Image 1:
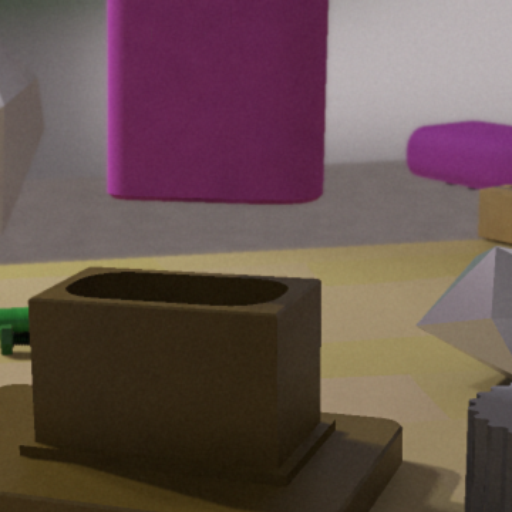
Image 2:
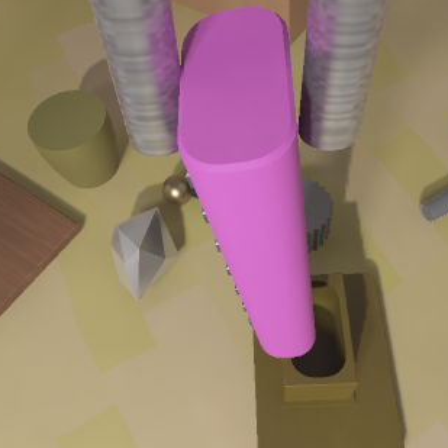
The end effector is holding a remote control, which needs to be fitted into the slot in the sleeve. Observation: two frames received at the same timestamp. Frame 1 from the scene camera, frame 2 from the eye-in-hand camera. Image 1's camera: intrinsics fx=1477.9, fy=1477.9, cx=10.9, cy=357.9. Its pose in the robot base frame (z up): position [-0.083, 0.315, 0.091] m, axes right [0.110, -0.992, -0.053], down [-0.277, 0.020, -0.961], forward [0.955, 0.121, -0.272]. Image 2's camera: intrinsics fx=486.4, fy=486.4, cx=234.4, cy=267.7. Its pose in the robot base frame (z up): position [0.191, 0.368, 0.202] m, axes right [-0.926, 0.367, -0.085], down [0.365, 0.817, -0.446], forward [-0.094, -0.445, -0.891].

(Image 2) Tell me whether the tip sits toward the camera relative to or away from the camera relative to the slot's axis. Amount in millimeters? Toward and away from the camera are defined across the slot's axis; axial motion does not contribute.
Away, 1.2 mm
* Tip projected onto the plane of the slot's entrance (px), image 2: [284, 320]
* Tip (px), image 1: [213, 198]
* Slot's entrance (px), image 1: [175, 288]
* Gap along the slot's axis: 13.1 mm
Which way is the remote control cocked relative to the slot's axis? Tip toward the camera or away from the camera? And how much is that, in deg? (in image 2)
Away, 1 degree
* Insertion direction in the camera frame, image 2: [0.09, 0.45, 0.89]
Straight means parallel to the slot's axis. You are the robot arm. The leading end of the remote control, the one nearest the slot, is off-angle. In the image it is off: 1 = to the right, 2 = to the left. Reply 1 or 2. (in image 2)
1
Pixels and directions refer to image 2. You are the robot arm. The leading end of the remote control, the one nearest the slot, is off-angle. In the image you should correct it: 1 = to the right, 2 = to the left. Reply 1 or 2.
2
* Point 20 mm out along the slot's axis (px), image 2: [319, 306]
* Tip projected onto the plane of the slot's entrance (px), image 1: [214, 274]
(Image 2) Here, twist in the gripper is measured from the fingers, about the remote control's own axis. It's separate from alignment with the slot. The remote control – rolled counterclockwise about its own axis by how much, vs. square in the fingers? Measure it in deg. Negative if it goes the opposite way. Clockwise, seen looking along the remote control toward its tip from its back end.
0
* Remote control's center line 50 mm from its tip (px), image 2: [268, 233]
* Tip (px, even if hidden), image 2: [285, 306]
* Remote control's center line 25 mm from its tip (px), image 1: [215, 46]
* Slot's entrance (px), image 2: [315, 326]
